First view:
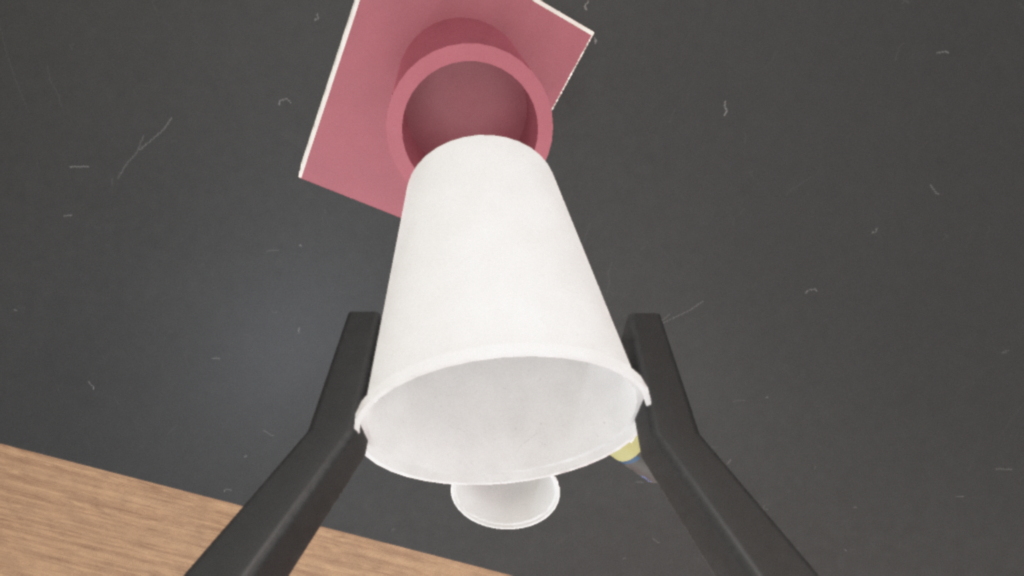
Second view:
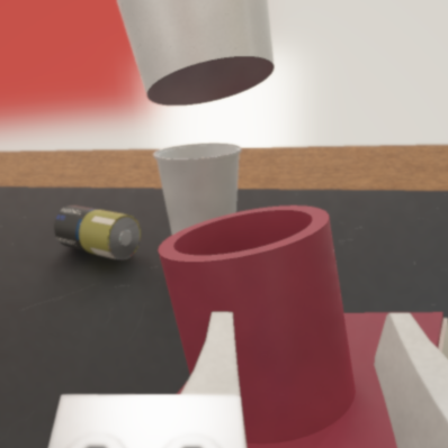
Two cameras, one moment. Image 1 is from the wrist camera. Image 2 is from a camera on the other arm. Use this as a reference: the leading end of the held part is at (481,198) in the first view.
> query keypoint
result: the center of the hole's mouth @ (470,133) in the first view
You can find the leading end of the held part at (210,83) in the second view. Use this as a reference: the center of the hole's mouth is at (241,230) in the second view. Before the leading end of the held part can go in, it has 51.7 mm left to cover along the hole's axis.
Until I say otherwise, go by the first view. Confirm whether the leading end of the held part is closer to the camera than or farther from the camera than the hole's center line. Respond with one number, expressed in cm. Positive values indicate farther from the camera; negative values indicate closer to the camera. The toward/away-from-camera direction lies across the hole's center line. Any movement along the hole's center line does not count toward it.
0.33
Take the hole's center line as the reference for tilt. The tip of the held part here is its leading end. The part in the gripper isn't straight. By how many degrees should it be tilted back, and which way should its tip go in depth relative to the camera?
17°, tip away from the camera
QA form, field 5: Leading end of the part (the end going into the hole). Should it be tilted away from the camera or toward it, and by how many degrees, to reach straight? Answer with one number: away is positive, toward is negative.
17°
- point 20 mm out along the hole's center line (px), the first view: (474,151)
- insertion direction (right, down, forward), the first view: [-0.10, -0.55, 0.83]
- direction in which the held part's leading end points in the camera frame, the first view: [-0.09, -0.77, 0.63]
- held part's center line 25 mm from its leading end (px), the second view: (195,11)
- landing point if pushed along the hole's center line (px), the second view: (240,228)
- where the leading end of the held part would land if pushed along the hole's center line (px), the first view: (471,142)
